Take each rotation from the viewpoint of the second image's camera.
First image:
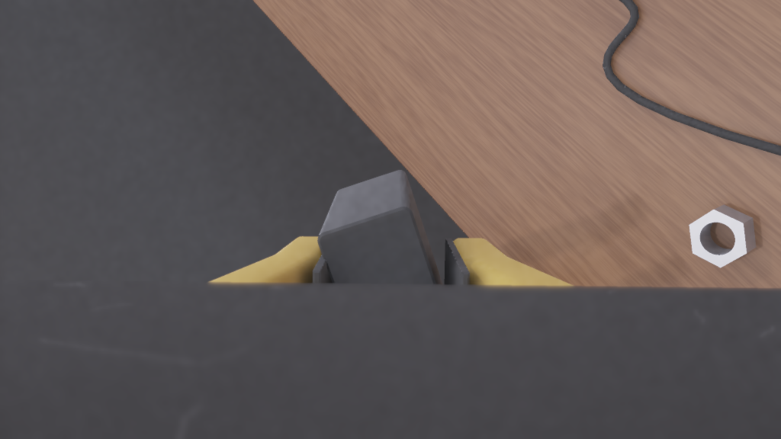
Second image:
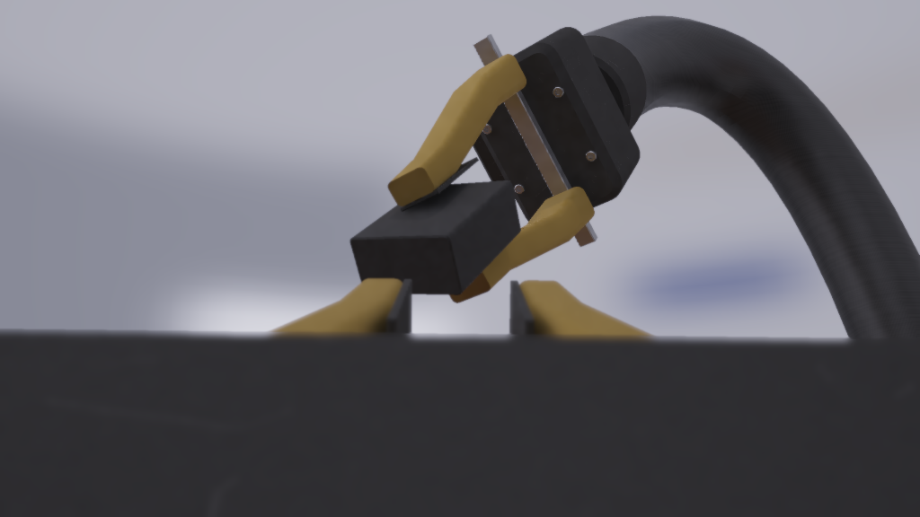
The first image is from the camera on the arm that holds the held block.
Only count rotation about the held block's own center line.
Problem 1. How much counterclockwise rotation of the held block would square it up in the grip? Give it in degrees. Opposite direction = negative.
19
